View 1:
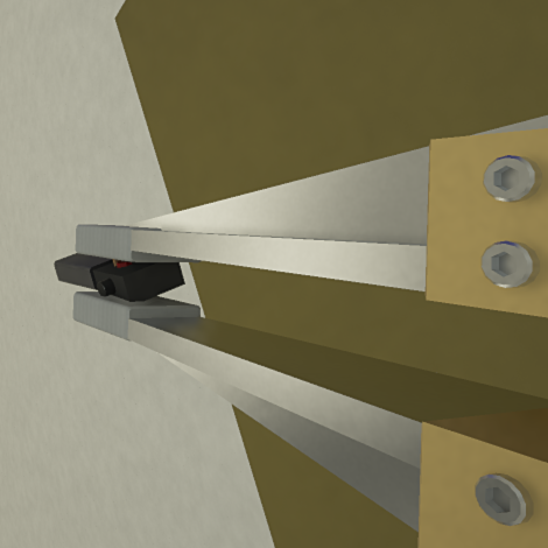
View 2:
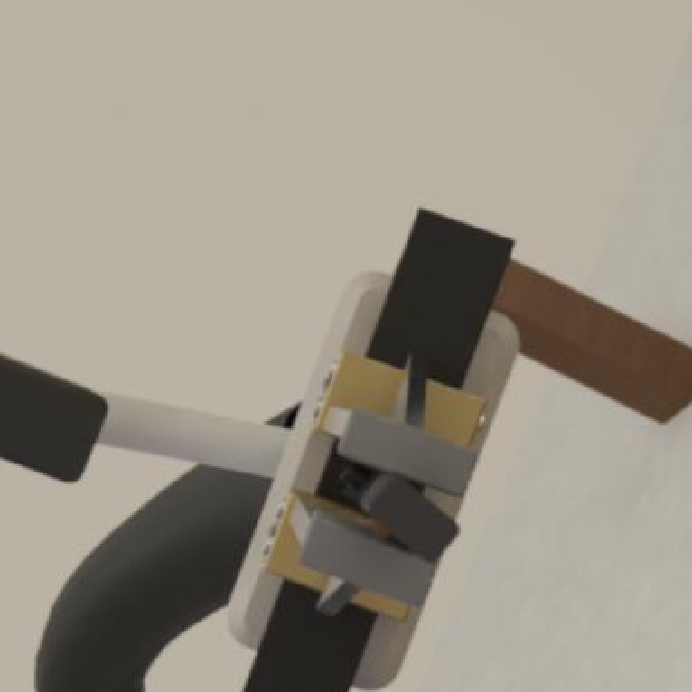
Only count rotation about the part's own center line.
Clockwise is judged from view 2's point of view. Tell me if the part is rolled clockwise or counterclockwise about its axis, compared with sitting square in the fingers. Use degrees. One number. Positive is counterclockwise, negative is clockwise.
-20
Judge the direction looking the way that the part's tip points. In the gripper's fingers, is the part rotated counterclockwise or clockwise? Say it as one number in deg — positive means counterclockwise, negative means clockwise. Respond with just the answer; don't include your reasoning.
20
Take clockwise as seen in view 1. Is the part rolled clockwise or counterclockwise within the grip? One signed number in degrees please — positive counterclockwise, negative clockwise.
20
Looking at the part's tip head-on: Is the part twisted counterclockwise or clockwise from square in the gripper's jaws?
Clockwise
